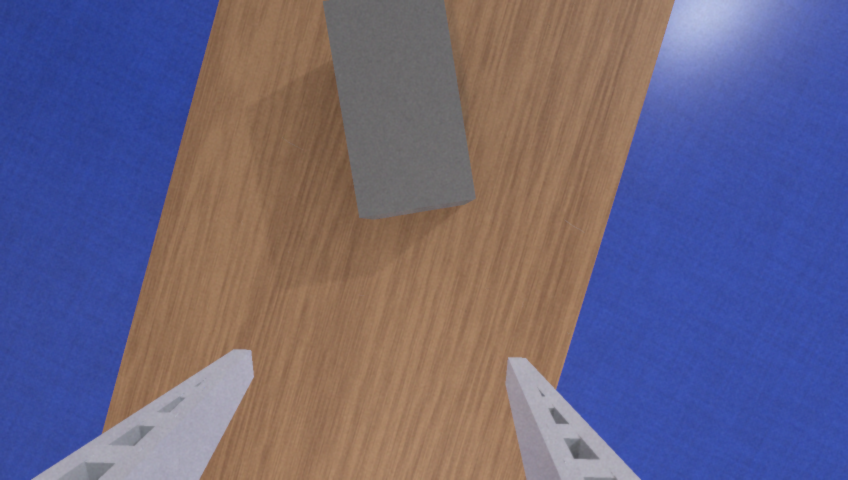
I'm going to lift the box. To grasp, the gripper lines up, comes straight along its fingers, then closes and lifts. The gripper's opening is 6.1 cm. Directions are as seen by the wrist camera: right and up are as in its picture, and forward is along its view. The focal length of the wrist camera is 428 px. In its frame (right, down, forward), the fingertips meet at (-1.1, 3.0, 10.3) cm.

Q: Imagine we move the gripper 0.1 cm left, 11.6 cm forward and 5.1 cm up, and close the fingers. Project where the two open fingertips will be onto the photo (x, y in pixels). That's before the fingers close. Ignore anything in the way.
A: (341, 197) and (460, 200)

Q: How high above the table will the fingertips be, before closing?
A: 1.6 cm

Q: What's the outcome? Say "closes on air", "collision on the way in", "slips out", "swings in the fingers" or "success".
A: collision on the way in
